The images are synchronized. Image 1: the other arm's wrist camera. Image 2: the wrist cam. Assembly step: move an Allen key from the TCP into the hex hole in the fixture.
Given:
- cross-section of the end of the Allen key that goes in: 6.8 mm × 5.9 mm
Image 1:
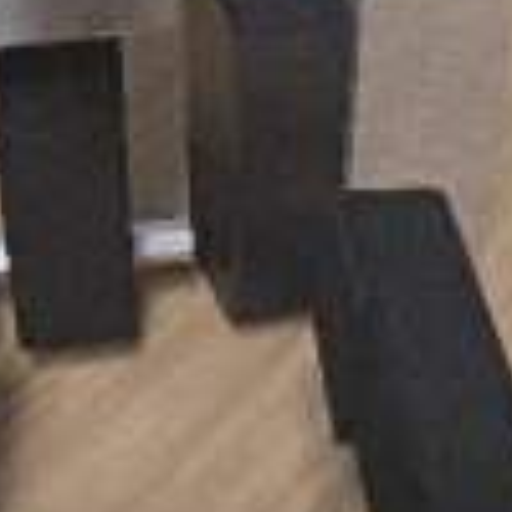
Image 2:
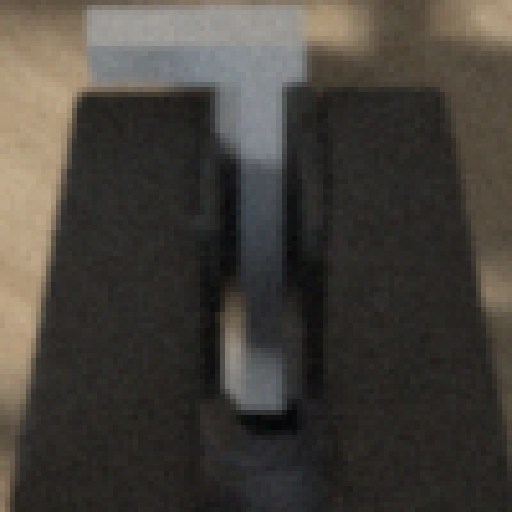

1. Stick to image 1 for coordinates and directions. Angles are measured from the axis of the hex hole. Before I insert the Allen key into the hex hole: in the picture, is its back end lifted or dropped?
Lifted
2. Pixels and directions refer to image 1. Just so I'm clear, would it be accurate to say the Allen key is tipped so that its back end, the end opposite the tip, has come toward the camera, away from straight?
No
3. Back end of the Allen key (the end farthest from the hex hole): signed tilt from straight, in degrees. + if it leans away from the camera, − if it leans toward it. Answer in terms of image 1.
6°
